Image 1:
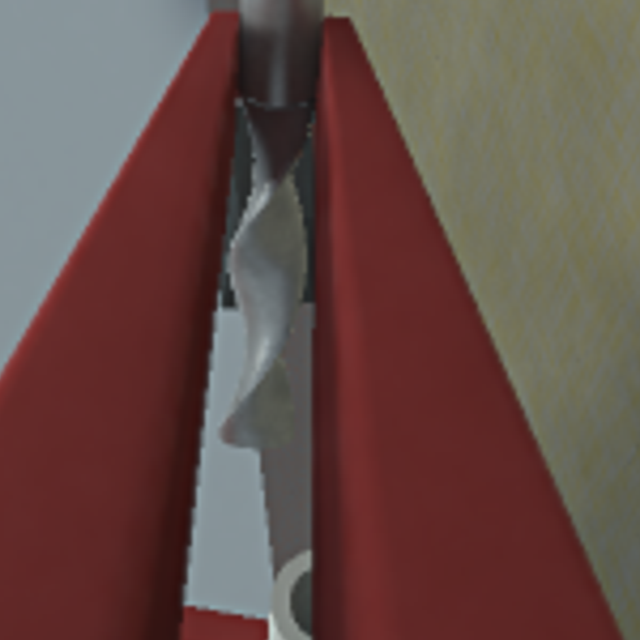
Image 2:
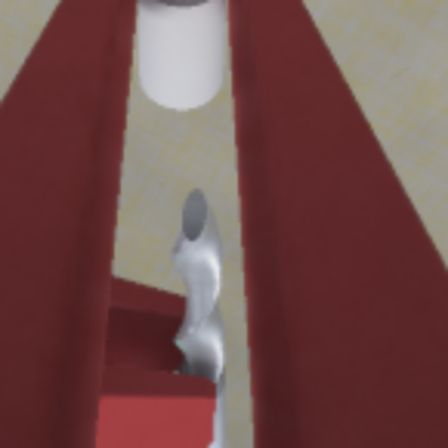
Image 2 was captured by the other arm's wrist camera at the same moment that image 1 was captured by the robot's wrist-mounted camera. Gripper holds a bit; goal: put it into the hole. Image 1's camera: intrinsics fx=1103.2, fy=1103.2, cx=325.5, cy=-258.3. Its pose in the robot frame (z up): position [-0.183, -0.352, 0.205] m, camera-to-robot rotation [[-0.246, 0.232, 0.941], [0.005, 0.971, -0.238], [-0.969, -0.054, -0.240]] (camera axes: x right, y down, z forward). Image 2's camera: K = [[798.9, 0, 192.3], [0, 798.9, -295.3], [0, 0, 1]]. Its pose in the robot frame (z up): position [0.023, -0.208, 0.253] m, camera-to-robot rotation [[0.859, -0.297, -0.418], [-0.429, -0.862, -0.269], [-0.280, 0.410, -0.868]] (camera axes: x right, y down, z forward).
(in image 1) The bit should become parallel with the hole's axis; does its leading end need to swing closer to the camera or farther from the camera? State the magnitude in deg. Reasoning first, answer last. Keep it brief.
If it were straight, the bit would be seen about 45° from end-on
It's seen about 48° from end-on
Its back end leans 48 - 45 = 3° farther from the camera, so its leading end points closer to the camera
Answer: farther, 3°
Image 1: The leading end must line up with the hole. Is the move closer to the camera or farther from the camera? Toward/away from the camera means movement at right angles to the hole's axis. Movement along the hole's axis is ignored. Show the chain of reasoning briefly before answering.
Image 1: leading end at [256, 435], hole at [328, 602]
Image 2: leading end at [194, 214], hole at [181, 73]
Let g be the gap along the axis, d the offset away from image 1's camera, and s the offset to the right in image 1
s ≈ -9.2 mm
In image 1 it looks 13.4 mm out along the axis: 0.63 g + 0.77 d + 0.04 s = 13.4
In image 2 it looks 2.4 mm across the axis (right is positive): 1.0 d + 0.02 s = 2.4
Solving: g = 18.7 mm, d = 2.6 mm
Answer: closer
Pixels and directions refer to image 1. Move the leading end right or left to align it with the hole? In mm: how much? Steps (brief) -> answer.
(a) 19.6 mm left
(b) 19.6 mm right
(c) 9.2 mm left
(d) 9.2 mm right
Leading end at [256, 435], hole at [328, 602]
Gap along the axis ≈ 18.7 mm
Pushed straight in, it lands at [247, 573]
Its miss has a component of 82.7 px left
Scale that way ≈ 8.97 px/mm
Offset = 82.7 / 8.97 = 9.2 mm
Answer: d
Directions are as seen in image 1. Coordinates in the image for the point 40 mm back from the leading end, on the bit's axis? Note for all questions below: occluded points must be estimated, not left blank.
[277, 95]
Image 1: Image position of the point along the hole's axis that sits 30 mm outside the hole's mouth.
[348, 373]
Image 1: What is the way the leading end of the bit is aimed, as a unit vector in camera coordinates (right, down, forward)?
[-0.06, 0.98, 0.17]
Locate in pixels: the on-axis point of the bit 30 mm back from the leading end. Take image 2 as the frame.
[199, 336]
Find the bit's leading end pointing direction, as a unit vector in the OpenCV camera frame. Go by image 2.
[-0.03, -0.92, -0.39]
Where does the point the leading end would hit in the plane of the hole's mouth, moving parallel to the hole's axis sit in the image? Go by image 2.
[196, 126]
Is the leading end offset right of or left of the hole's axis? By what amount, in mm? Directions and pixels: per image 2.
right, 2.5 mm
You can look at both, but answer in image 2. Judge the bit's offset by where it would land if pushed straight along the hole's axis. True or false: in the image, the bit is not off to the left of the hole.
True
